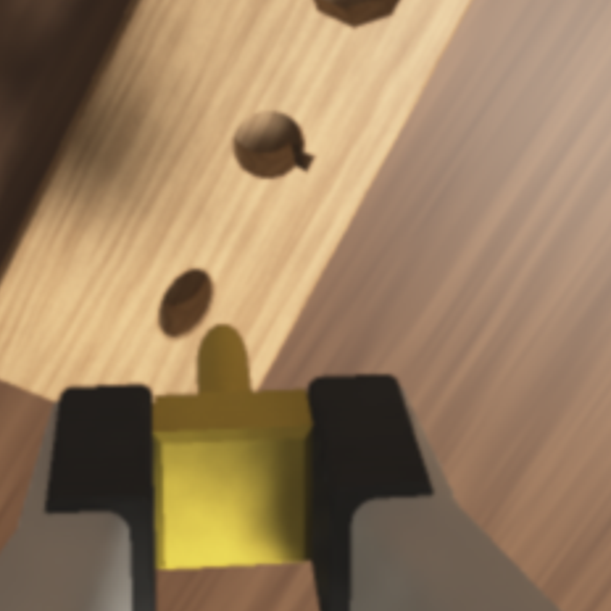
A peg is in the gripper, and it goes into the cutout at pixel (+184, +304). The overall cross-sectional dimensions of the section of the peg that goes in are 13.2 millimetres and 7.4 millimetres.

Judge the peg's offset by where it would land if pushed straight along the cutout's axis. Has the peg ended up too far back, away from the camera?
No
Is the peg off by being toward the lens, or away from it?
Toward the lens, 11.3 mm.
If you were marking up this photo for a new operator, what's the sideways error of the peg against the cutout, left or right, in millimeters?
Right, 5.6 mm
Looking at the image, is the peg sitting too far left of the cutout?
No
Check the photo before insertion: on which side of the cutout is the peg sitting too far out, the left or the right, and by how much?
The right, 5.6 mm
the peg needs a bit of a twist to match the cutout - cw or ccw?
cw
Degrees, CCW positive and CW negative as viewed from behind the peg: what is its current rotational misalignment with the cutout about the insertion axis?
26.9°
